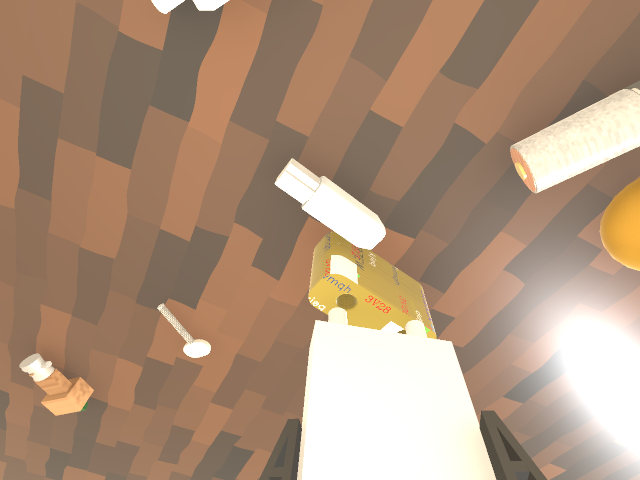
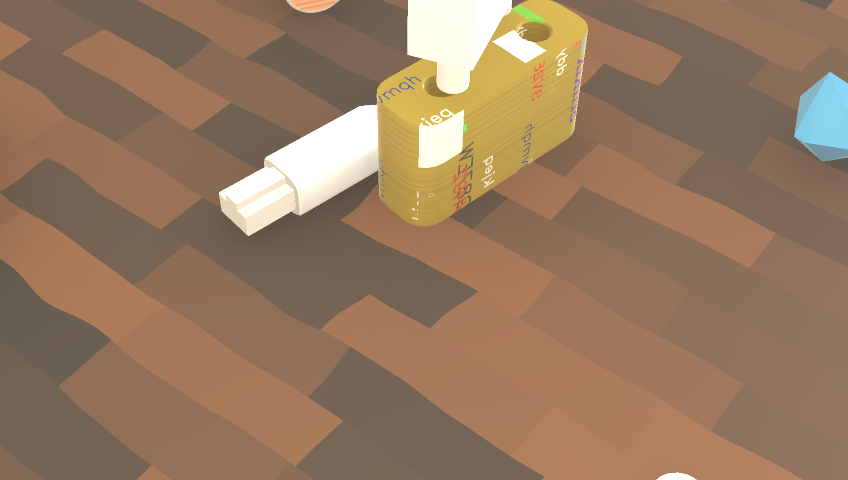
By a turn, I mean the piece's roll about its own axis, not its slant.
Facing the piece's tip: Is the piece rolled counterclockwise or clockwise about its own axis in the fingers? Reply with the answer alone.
counterclockwise
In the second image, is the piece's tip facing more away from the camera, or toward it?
away
